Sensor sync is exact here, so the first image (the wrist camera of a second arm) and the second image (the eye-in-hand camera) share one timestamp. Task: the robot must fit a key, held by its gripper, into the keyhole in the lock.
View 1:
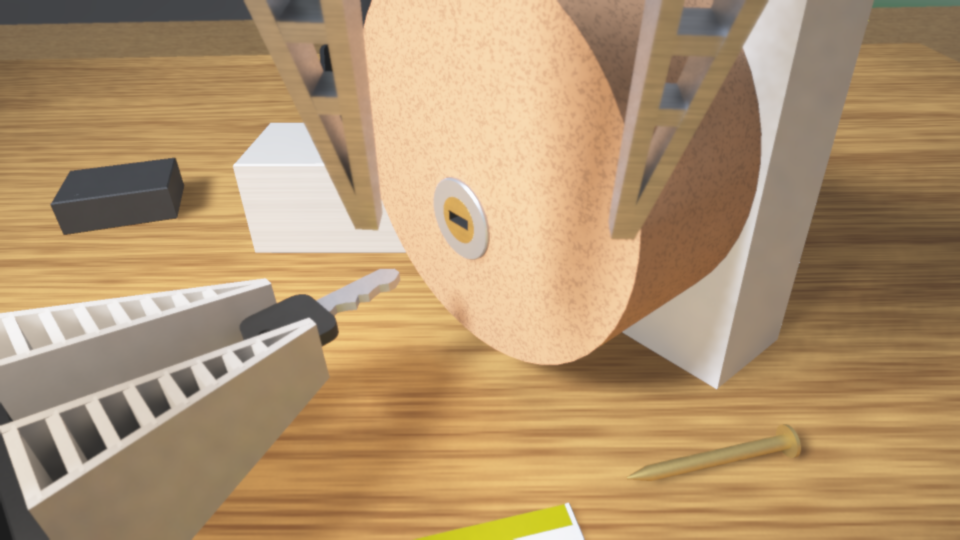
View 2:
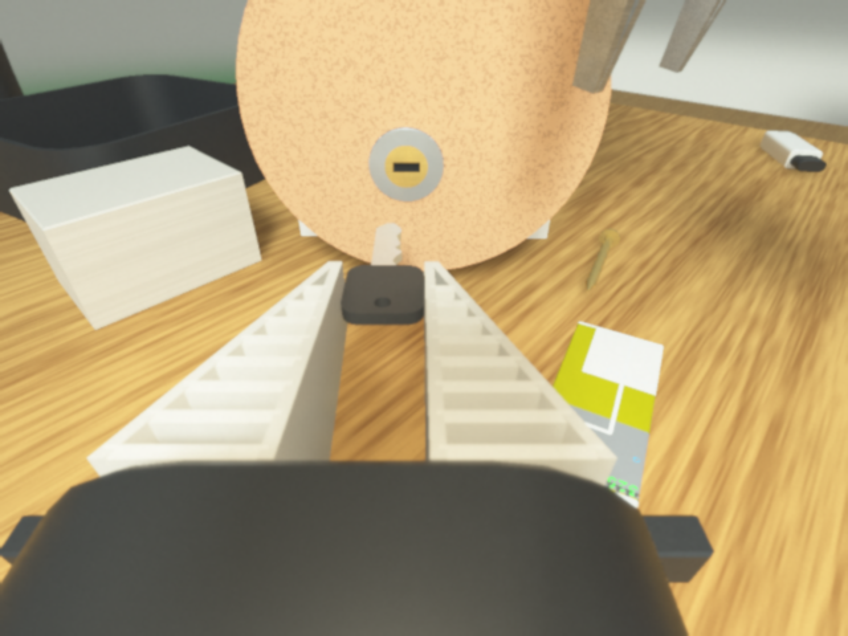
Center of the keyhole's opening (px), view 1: (458, 220)
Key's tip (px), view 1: (397, 274)
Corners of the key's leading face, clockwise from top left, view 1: (394, 268), (399, 272), (400, 280), (395, 276)
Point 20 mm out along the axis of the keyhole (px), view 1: (400, 244)
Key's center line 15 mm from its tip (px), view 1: (352, 297)
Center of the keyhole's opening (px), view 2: (406, 167)
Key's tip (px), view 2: (390, 227)
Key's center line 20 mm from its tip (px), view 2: (387, 263)
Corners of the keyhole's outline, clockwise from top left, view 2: (392, 161), (419, 162), (419, 172), (392, 172)
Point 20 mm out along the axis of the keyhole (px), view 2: (403, 191)
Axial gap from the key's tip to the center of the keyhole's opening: 19.6 mm
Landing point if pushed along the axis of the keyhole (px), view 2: (394, 200)
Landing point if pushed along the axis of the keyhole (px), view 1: (451, 249)
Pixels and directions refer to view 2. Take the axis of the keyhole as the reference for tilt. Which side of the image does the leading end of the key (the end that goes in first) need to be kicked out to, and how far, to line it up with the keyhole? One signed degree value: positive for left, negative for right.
-2°
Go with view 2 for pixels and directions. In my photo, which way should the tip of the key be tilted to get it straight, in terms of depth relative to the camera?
Away from the camera
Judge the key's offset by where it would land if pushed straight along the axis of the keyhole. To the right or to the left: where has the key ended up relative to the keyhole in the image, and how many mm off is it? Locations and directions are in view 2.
To the left, 2.2 mm
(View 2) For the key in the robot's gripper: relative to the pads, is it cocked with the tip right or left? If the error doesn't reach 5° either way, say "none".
none
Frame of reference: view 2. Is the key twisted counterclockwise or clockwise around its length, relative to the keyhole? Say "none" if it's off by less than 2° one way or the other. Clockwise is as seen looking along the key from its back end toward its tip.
none
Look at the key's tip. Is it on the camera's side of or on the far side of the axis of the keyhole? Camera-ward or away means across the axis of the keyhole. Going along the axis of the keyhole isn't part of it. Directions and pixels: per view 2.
Far side
